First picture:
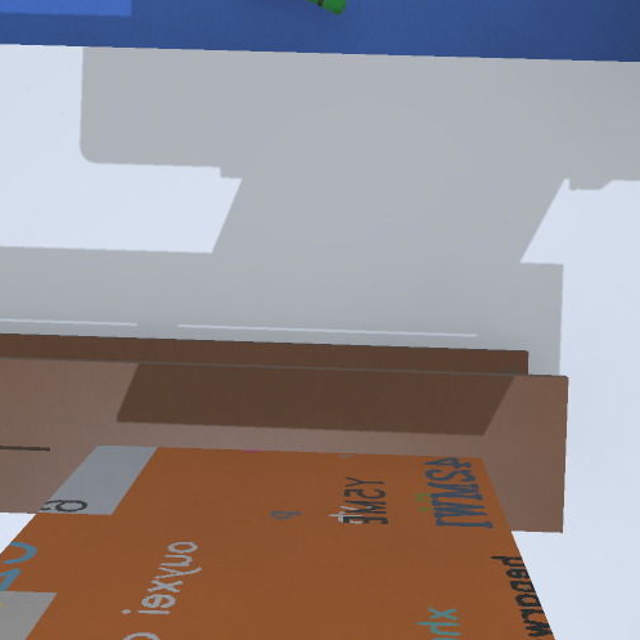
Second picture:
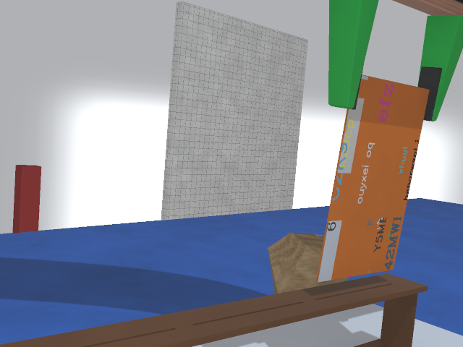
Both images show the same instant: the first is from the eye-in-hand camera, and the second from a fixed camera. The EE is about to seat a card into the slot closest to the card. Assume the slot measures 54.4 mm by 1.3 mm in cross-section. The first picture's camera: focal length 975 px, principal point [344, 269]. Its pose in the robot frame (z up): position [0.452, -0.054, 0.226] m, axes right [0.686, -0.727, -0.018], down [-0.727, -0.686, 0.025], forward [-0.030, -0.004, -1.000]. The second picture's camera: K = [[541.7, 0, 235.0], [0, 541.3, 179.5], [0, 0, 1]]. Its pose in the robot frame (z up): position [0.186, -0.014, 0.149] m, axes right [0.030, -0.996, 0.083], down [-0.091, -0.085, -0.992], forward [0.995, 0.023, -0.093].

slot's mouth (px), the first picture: [281, 454]
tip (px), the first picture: [289, 454]
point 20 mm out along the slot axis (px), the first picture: [268, 488]
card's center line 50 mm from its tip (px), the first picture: [250, 622]
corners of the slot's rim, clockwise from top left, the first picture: [105, 444], [458, 456], [458, 465], [104, 453]
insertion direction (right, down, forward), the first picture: [0.02, -0.02, 1.00]
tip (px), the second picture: [357, 275]
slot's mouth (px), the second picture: [356, 291]
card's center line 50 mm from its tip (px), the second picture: [378, 165]
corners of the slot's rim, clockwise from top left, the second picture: [315, 298], [389, 283], [392, 284], [318, 299]
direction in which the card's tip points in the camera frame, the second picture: [-0.15, 0.98, 0.16]
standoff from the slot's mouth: 6 mm
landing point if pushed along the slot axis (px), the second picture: [355, 289]
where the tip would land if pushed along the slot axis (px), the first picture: [292, 444]
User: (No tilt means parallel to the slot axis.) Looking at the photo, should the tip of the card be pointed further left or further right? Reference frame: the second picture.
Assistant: It should be pointed further right.
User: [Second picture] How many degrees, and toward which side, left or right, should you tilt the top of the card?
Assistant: 4 degrees, left
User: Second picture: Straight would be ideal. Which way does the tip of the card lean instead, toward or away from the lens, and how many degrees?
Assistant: Away from the lens, 3°
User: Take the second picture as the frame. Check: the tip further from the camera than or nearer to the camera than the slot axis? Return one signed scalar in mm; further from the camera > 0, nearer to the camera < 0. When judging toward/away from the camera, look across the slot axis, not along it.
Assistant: 2
